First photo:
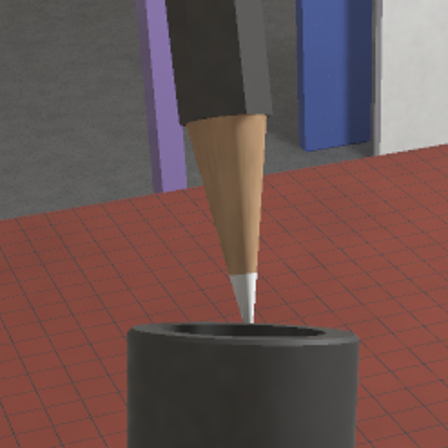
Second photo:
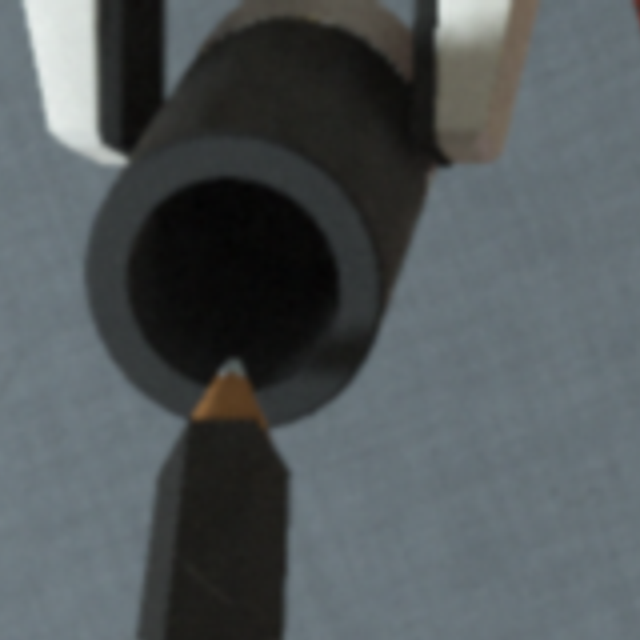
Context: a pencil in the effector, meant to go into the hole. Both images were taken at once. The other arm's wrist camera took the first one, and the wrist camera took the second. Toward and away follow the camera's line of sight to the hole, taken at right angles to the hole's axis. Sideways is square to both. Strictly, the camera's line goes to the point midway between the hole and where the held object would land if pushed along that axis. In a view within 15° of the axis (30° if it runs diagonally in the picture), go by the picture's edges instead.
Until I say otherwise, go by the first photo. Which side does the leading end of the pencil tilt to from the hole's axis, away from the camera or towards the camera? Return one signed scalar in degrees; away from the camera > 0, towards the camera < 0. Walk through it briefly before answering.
If it were straight, the pencil would be seen about 86° from end-on
It's seen about 87° from end-on
Its rear end leans 87 - 86 = 1° away from the camera, so its leading end points towards the camera
=> -1
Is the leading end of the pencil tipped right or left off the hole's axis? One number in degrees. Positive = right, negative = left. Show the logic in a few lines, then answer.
Leading end at (248, 323)
20 mm back along its center line: (222, 84)
If it were straight, that would be at (254, 82)
The difference has a component of 32.1 px left
At about 11.95 px/mm, that's 32.1 / 11.95 = 2.7 mm
Its rear end leans asin(2.7 / 20) = 8° that way, so its leading end points right
=> 8
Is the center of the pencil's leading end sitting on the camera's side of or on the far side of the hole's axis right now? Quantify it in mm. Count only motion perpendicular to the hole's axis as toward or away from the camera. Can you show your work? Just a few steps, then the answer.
The first photo: leading end at (248, 323), hole at (243, 330)
The second photo: leading end at (233, 365), hole at (232, 287)
Let g be the gap along the axis, d the offset away from the first photo's camera, and s the offset to the right in the first photo
s ≈ 0.4 mm
In the first photo it looks 0.6 mm out along the axis: 1.0 g + 0.07 d = 0.6
In the second photo it looks 4.3 mm out along the axis: 0.37 g + 0.8 d + 0.47 s = 4.3
Solving: g = 0.2 mm, d = 5.0 mm
=> 5.0 mm to the far side
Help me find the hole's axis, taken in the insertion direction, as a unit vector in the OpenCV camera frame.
[-0.03, 0.97, 0.23]
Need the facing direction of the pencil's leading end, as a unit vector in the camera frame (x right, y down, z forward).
[0.10, 0.97, 0.22]
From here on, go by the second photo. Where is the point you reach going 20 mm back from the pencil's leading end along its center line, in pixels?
(222, 493)
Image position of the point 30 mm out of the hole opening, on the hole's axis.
(141, 474)
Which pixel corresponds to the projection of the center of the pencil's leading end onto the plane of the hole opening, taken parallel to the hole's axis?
(234, 364)
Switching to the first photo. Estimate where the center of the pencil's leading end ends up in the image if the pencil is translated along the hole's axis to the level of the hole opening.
(248, 326)
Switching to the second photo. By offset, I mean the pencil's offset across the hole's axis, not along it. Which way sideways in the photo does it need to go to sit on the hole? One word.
left
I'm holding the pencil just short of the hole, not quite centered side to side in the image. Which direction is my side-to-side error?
Rightward.
